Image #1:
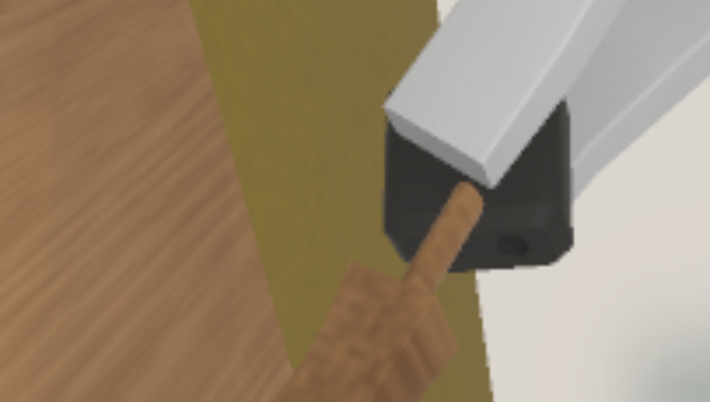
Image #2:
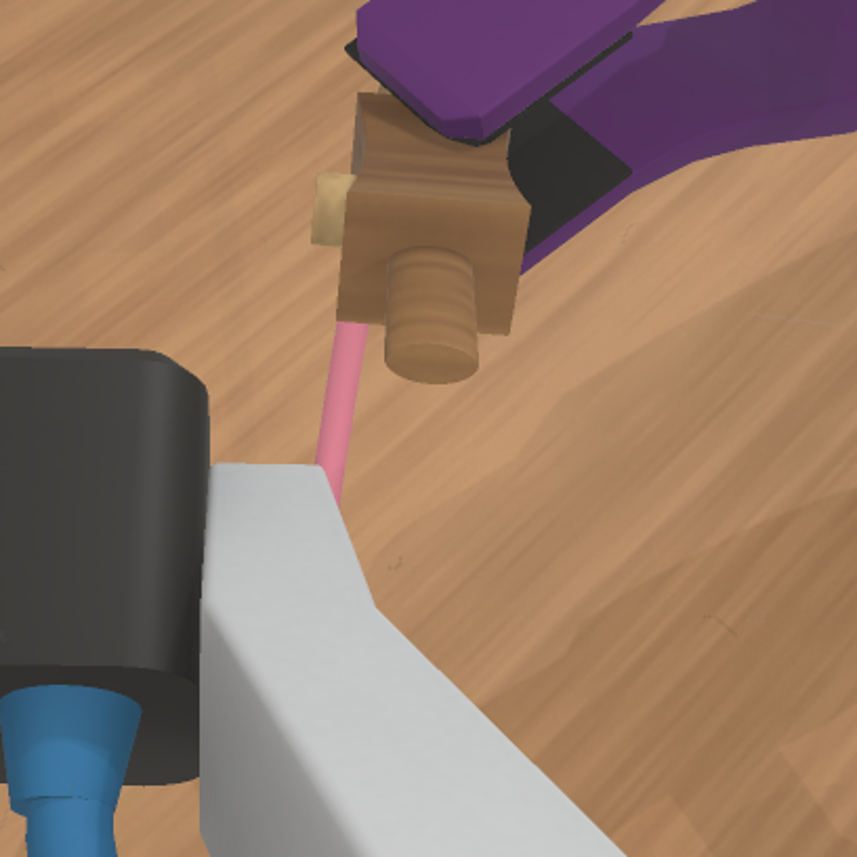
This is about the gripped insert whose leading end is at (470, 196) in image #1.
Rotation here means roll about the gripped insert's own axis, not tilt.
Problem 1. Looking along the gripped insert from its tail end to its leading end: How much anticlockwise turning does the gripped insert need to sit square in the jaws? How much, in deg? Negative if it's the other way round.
-15

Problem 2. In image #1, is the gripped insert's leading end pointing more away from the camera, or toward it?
away

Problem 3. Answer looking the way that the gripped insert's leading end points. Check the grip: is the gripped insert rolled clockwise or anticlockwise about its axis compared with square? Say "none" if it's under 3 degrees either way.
anticlockwise
